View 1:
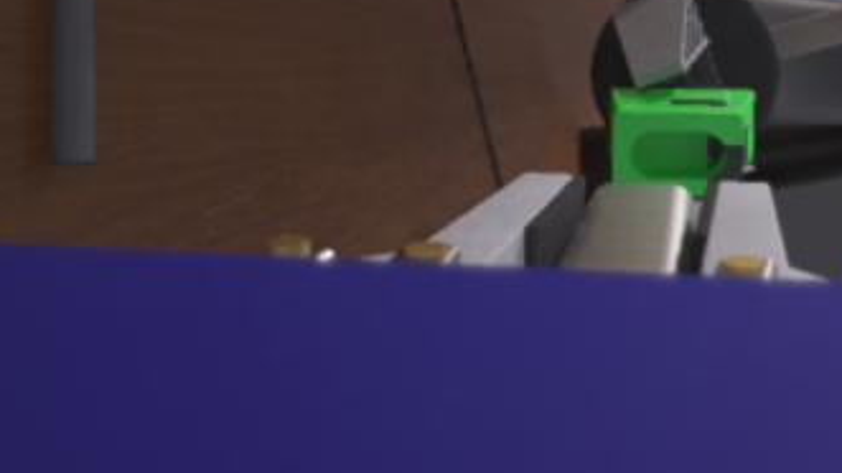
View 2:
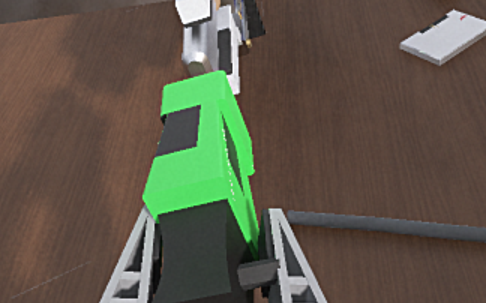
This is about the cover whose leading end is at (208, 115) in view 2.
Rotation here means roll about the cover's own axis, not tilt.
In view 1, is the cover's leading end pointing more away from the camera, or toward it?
Toward
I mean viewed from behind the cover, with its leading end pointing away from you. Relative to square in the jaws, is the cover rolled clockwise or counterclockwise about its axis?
Counterclockwise
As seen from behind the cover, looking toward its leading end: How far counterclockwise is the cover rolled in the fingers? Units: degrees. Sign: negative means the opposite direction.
21
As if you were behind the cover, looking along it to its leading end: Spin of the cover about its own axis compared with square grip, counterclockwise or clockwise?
Counterclockwise
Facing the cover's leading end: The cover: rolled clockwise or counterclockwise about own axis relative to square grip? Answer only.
Clockwise
